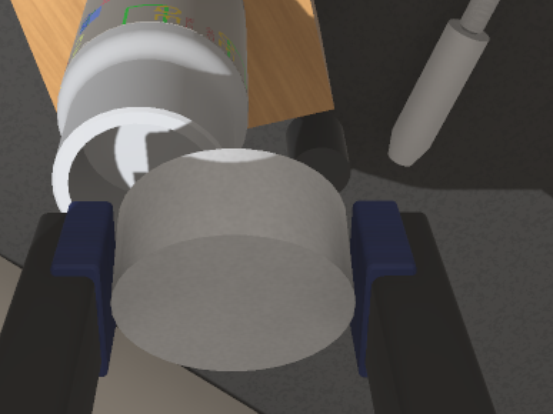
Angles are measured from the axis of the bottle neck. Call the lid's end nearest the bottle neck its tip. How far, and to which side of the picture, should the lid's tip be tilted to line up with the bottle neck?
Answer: 2° to the right
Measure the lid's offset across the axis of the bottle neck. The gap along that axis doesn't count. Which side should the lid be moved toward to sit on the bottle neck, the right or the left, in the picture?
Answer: left
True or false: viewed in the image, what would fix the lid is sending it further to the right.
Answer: False
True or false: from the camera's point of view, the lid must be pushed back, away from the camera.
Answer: True
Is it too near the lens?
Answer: Yes
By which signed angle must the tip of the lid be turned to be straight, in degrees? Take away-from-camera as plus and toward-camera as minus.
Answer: +16°
